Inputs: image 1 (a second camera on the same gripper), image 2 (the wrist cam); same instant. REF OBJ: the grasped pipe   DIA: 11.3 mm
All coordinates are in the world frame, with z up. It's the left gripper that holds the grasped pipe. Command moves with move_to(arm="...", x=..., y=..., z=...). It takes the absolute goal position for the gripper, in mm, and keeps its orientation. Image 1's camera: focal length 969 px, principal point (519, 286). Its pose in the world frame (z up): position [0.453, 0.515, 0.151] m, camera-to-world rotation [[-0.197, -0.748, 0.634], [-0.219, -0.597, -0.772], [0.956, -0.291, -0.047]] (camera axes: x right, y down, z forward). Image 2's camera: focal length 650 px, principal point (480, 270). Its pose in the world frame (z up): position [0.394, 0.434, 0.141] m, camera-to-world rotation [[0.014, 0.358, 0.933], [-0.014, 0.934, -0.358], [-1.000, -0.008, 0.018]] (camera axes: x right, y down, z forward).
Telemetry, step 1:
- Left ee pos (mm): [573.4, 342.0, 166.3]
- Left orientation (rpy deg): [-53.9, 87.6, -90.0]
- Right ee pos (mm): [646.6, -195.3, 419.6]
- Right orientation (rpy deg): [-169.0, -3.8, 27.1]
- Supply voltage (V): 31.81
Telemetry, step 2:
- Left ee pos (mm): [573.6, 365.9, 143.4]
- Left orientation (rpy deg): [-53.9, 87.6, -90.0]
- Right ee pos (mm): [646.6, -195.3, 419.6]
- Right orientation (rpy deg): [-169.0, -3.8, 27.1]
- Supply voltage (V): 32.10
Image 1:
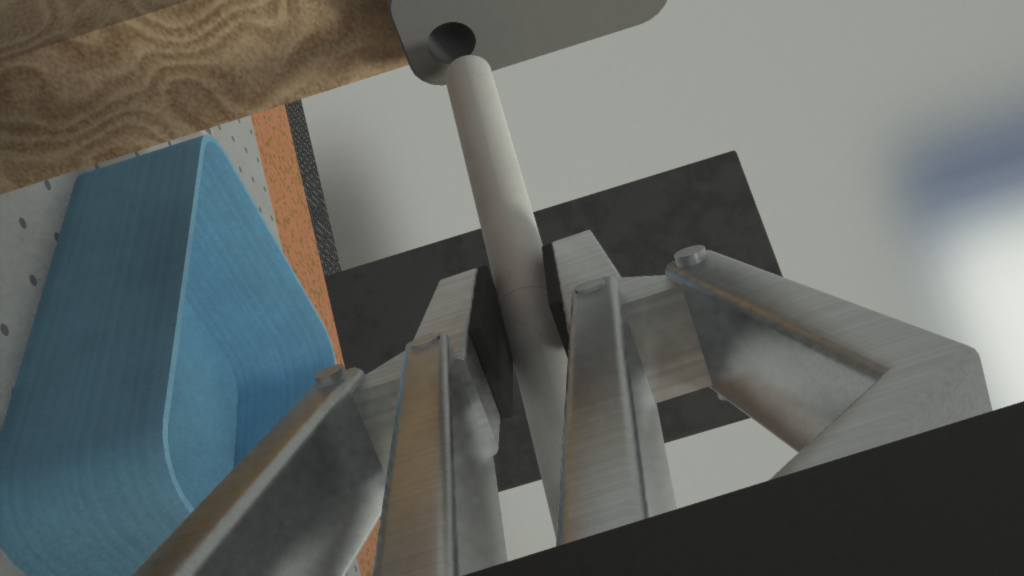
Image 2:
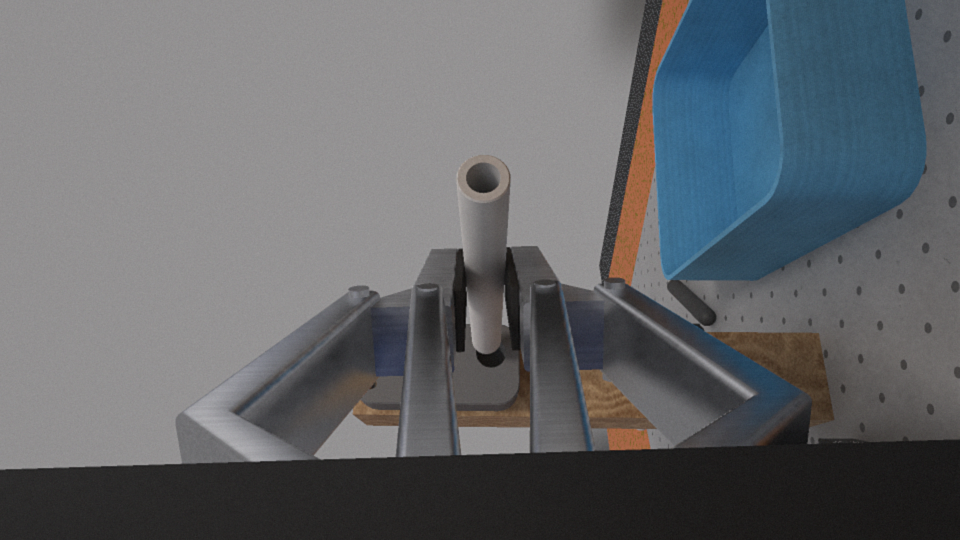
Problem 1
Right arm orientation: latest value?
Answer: [-169.0, -3.8, 27.1]
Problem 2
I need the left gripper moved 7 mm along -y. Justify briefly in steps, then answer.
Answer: Now at [573.6, 365.9, 143.4]
Move by [0.0, -7.0, 0.0]
x: 573.6 + 0.0 = 573.6
y: 365.9 - 7.0 = 358.9
z: 143.4 + 0.0 = 143.4
So: move_to(arm="left", x=573.6, y=358.9, z=143.4)
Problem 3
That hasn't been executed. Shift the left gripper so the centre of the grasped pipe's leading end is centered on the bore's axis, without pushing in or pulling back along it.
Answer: move_to(arm="left", x=573.6, y=368.7, z=141.6)
